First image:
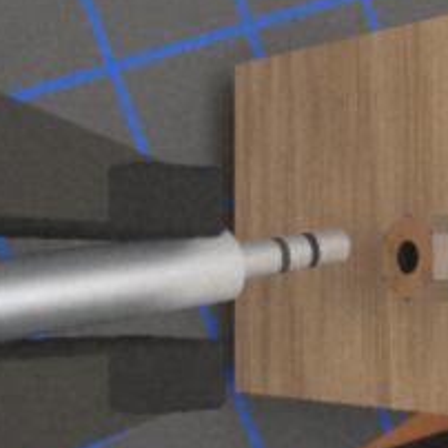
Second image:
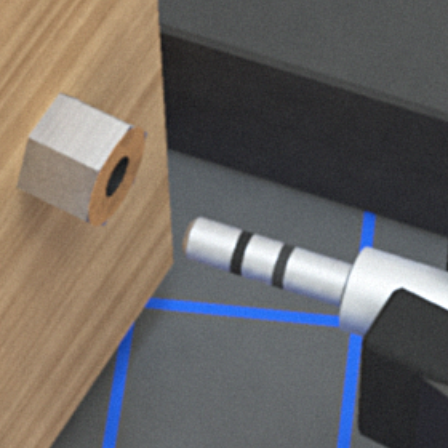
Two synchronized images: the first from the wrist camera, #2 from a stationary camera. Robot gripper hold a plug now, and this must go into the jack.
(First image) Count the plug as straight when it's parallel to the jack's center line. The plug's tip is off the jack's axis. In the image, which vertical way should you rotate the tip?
Down
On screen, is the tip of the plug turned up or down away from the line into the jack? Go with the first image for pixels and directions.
up
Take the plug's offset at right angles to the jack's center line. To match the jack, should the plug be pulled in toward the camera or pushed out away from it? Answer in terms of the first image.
Pulled in
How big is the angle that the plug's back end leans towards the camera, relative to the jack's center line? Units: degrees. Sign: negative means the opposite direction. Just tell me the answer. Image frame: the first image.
+0.8
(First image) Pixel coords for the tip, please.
(343, 244)
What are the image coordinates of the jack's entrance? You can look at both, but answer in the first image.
(407, 257)
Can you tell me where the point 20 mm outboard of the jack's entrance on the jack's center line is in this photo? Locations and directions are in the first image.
(242, 253)
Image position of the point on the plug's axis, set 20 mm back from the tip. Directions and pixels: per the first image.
(166, 273)
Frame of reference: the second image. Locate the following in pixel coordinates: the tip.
(187, 236)
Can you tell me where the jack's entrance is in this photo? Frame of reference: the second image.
(116, 176)
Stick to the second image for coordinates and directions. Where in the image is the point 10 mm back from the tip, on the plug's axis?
(305, 273)
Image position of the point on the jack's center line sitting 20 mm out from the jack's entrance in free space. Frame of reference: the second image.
(336, 282)
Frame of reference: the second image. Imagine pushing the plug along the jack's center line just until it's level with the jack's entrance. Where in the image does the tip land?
(110, 198)
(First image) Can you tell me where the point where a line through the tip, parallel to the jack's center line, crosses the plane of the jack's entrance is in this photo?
(398, 246)
